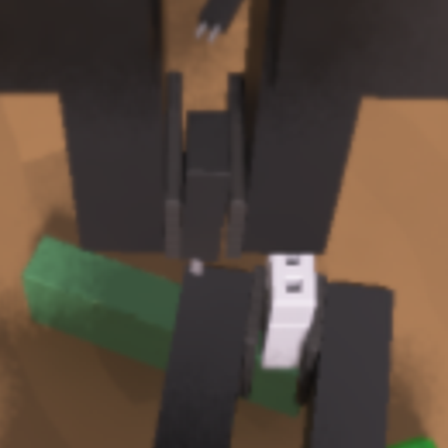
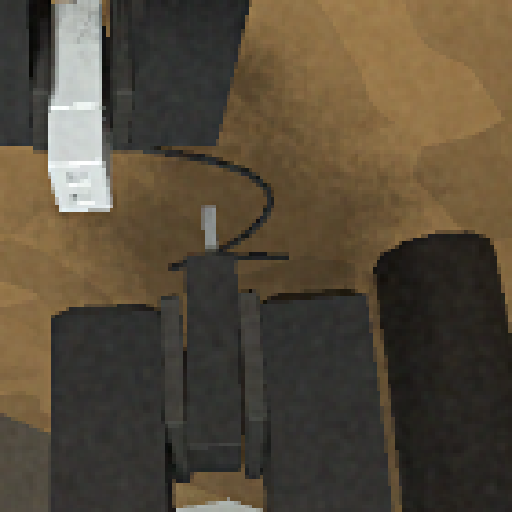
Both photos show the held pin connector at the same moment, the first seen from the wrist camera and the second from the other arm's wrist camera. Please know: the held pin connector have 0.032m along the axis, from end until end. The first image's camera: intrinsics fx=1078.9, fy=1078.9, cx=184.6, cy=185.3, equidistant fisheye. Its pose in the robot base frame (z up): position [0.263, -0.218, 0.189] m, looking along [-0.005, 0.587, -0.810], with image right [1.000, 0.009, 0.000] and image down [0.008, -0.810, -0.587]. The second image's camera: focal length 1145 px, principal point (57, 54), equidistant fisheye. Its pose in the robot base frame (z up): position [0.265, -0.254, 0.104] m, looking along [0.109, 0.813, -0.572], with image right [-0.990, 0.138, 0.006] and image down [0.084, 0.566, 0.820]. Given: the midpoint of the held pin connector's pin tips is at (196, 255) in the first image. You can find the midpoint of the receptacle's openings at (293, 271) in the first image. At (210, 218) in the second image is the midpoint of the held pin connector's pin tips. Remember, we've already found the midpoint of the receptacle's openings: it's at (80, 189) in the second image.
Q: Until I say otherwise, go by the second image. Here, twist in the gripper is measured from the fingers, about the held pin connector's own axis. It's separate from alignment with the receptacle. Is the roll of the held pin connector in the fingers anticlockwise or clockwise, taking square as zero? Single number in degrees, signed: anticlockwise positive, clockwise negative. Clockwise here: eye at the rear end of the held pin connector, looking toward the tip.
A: 0
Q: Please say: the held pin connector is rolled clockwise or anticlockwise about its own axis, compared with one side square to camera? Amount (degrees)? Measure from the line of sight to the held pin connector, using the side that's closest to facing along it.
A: Unclear from this view: somewhere between 27° clockwise and 6° anticlockwise. I'd look again from closer, or from another side.
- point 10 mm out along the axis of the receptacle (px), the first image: (299, 241)
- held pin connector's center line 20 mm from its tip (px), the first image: (203, 187)
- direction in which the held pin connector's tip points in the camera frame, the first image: [-0.04, 0.56, 0.83]
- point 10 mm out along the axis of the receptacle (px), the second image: (80, 256)
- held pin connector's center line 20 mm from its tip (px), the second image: (213, 366)
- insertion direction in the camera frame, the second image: [0.01, -0.79, 0.61]
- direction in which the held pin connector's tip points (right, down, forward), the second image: [0.04, -0.80, 0.59]
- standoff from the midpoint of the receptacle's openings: 6 mm
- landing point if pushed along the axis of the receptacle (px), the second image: (207, 178)
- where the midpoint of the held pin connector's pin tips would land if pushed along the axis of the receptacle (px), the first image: (195, 272)
